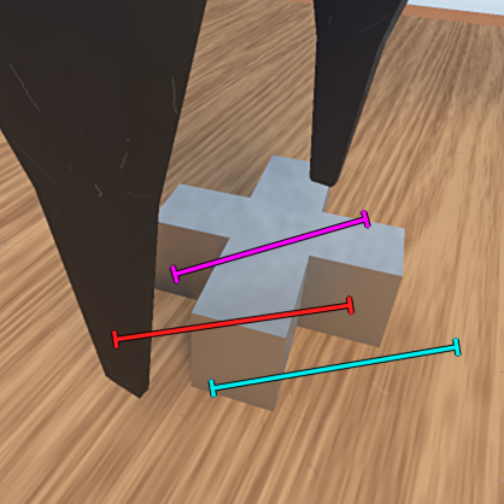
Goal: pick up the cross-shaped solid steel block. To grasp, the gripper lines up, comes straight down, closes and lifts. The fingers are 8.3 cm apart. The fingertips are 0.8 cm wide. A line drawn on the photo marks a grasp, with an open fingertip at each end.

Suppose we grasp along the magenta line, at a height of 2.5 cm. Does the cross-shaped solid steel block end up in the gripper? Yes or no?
Yes
